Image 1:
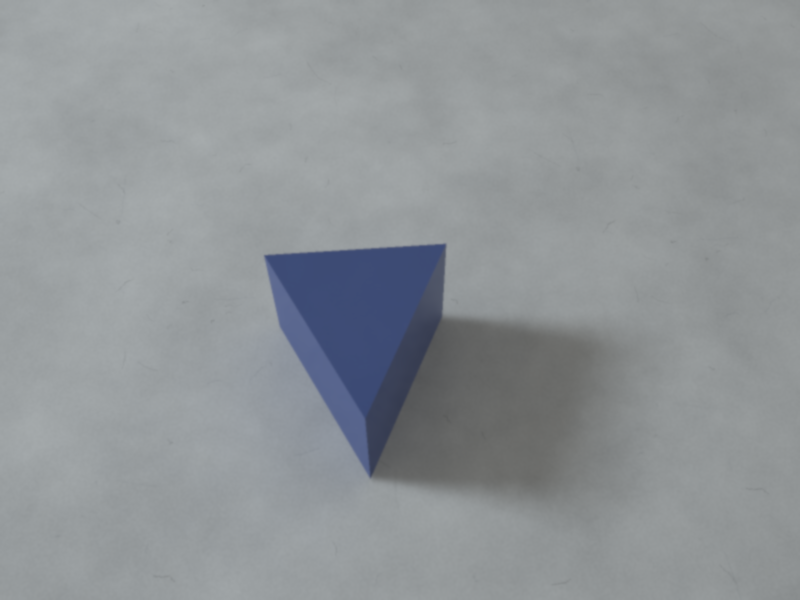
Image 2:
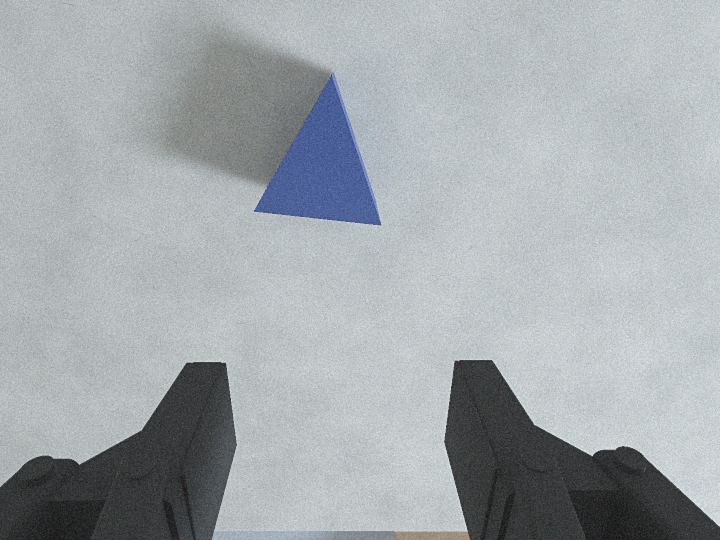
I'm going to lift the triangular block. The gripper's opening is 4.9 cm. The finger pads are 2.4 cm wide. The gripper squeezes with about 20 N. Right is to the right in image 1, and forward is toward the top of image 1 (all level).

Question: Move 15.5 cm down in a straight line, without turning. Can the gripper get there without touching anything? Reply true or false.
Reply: false
